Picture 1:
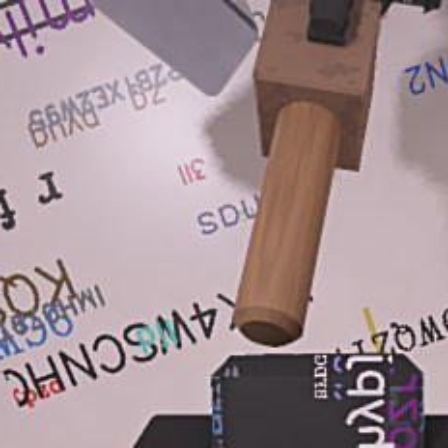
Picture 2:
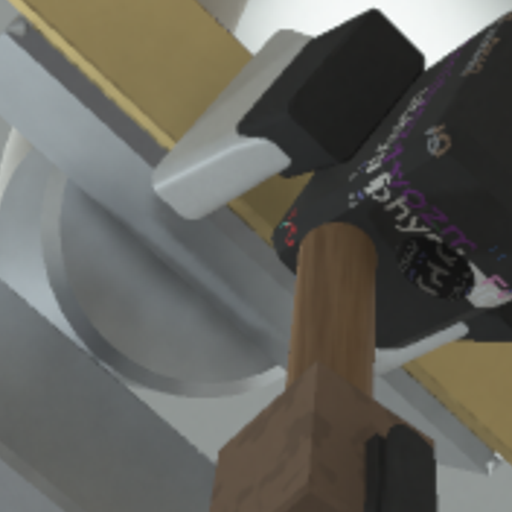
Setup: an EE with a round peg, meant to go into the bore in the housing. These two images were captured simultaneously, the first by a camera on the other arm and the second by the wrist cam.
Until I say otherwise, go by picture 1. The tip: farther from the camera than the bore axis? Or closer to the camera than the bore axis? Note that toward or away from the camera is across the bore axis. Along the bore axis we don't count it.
closer
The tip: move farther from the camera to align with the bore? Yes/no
yes
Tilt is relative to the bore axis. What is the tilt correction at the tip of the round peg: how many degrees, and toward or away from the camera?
27° away from the camera
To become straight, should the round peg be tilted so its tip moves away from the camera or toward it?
It should be tilted so its tip moves away from the camera.
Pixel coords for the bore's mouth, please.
(340, 353)
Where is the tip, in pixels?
(265, 334)
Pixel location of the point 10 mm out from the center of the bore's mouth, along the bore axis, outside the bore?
(339, 277)
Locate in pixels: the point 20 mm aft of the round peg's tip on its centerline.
(293, 202)
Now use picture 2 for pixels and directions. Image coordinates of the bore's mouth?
(435, 268)
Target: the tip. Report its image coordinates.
(337, 248)
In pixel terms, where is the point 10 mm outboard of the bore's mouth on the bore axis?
(399, 331)
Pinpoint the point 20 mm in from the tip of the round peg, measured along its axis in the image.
(331, 358)
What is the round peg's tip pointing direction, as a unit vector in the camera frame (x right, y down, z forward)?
[0.00, -0.51, 0.86]
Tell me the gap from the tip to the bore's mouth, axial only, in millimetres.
2.5
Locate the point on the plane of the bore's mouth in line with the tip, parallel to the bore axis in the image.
(347, 234)
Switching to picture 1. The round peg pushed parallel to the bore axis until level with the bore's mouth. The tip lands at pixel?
(266, 354)
